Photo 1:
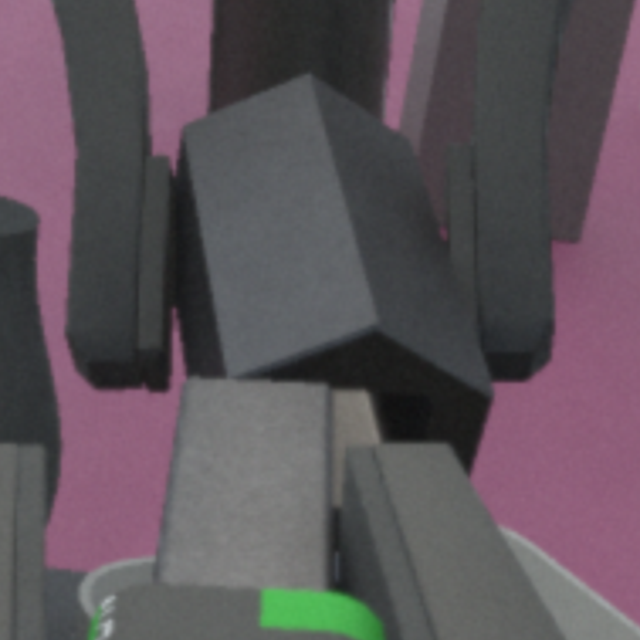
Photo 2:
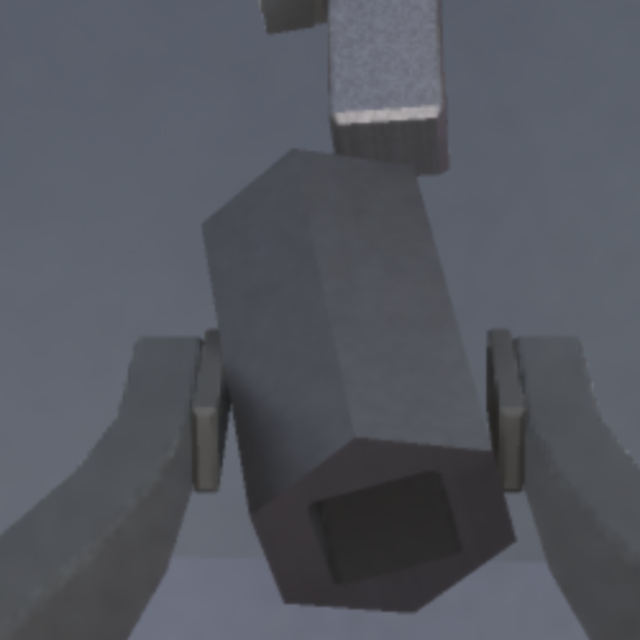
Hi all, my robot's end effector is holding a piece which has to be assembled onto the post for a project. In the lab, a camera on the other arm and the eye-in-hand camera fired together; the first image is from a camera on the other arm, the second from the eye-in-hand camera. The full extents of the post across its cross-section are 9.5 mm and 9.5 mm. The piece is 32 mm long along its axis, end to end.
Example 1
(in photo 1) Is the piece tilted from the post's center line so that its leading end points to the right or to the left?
right
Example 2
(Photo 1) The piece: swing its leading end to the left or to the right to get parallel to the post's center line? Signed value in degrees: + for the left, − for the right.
9
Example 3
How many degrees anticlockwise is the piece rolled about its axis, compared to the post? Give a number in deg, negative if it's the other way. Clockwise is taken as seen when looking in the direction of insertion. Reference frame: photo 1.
6
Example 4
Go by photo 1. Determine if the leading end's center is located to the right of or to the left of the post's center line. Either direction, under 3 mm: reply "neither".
right
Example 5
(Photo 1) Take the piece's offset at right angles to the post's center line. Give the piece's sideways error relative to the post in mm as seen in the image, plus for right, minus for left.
+6 mm
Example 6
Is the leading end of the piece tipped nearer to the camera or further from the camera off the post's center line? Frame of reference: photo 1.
further
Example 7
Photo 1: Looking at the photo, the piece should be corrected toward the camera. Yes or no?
Yes
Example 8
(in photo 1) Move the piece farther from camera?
No
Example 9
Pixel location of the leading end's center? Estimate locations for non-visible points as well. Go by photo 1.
(348, 450)
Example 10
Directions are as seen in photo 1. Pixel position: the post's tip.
(254, 444)
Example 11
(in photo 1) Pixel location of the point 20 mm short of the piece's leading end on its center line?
(306, 278)
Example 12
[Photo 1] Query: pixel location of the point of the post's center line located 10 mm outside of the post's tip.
(259, 382)
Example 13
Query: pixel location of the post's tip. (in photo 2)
(390, 149)
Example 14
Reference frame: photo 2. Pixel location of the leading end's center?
(320, 237)
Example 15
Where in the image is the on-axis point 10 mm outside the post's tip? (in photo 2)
(394, 250)
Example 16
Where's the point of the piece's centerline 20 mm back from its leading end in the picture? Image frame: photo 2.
(359, 409)
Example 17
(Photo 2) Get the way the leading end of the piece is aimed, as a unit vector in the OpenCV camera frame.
[-0.16, -0.67, 0.72]
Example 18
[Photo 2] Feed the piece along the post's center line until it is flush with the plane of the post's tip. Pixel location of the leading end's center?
(319, 175)
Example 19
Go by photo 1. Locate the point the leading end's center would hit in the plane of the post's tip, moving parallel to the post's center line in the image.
(349, 491)
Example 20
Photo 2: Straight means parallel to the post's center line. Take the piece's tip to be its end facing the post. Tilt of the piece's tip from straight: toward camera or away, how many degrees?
Away, 15°
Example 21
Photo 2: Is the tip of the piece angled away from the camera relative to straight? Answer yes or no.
yes
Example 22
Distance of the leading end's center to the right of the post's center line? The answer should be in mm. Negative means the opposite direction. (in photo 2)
-6
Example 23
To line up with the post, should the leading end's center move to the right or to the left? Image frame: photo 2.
right
